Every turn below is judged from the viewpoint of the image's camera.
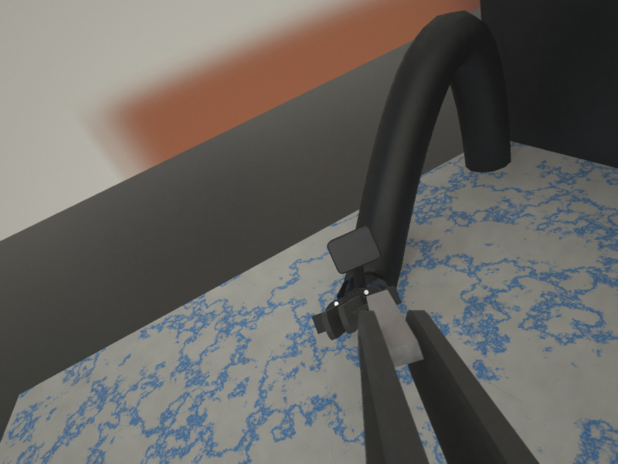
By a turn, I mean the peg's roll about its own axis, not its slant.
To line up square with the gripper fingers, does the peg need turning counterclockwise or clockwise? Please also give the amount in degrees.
Clockwise, 18.4°

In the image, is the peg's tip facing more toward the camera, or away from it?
Away

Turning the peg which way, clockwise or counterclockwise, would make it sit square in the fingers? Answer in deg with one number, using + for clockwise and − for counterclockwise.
18.4
